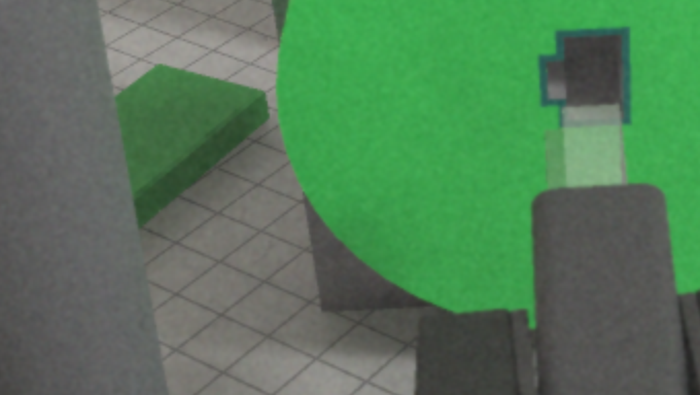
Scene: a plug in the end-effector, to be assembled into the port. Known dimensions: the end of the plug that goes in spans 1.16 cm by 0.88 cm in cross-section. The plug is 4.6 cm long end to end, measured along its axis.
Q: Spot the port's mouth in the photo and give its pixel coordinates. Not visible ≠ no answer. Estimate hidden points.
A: (593, 78)
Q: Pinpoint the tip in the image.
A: (592, 141)
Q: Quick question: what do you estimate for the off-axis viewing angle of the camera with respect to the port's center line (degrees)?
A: 31°
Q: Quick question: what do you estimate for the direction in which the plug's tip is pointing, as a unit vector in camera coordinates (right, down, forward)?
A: [-0.06, -0.71, 0.70]
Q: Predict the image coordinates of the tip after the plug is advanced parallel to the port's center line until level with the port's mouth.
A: (587, 81)
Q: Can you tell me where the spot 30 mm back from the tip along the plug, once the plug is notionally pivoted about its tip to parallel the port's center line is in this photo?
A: (605, 302)
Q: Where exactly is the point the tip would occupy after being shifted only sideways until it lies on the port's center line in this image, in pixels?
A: (599, 137)
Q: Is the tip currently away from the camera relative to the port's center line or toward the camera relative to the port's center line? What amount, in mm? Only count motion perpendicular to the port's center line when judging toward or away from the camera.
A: away, 0.4 mm
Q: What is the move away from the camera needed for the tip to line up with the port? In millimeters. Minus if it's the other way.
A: -0.4
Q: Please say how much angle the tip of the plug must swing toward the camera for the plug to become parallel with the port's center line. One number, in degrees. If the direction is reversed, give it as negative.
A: -9
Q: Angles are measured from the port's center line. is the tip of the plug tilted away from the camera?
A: no
